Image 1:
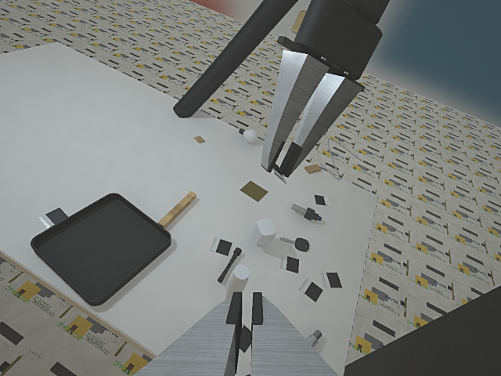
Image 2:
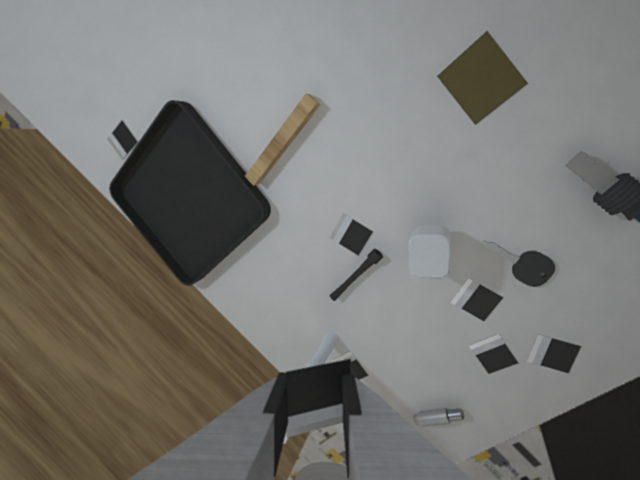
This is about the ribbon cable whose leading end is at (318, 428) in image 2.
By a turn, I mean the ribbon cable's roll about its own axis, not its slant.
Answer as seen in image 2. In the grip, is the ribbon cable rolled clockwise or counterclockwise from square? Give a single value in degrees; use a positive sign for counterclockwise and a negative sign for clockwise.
+21

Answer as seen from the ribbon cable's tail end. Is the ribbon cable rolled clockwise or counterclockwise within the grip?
Counterclockwise

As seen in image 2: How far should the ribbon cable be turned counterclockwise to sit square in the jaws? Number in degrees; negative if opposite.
-21

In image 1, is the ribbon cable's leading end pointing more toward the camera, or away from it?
Toward

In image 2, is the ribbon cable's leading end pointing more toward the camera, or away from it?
Away
